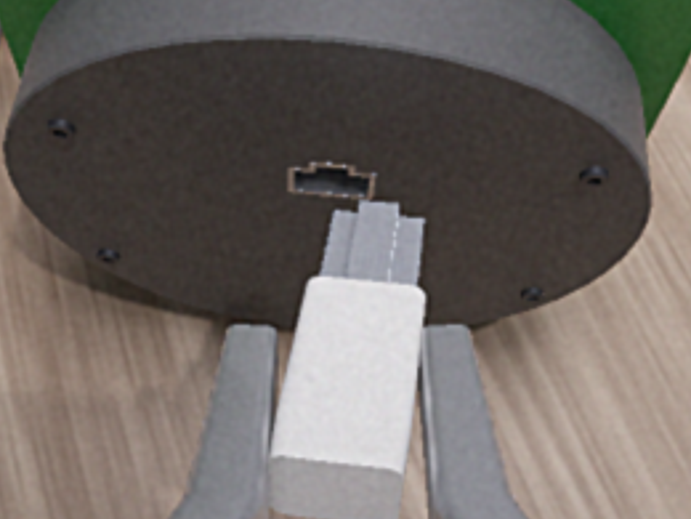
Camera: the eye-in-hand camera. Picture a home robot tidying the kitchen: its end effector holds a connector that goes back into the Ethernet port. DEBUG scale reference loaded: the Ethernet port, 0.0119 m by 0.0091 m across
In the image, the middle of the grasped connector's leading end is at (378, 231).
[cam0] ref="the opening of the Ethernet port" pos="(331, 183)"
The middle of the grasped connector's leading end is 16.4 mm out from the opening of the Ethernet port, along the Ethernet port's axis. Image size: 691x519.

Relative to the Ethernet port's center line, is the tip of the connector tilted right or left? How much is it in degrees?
right, 4°
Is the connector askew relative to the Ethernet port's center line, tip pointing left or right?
right
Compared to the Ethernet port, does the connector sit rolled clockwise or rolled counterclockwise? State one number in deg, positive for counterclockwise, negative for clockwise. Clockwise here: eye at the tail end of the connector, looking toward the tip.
+3
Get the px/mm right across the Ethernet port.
6.4
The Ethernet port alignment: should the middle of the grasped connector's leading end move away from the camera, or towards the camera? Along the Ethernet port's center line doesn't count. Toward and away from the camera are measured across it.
away
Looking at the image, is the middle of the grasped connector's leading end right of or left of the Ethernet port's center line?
right
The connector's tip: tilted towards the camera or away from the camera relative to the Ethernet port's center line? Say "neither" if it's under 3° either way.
away
